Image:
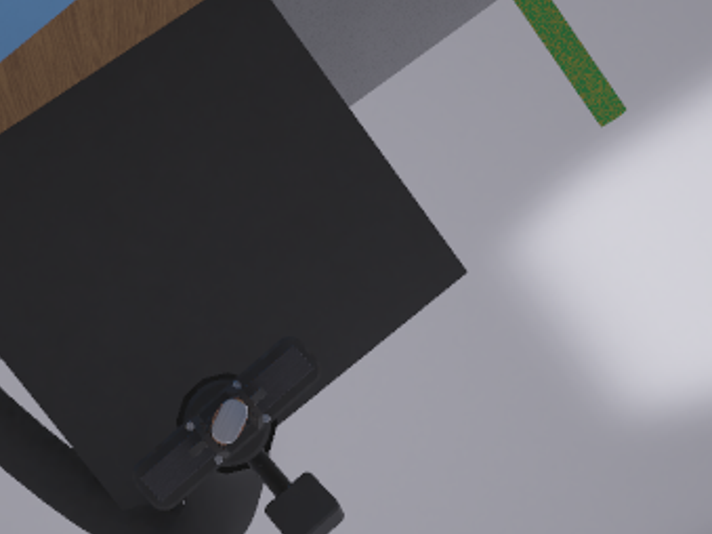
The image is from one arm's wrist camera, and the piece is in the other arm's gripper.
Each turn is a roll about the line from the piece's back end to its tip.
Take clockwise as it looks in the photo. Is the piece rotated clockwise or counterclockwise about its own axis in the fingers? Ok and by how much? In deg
Counterclockwise, 24°

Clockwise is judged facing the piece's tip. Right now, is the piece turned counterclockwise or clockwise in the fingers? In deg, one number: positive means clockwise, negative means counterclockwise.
-24

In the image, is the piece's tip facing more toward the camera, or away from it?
Toward

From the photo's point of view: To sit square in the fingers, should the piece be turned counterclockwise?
No
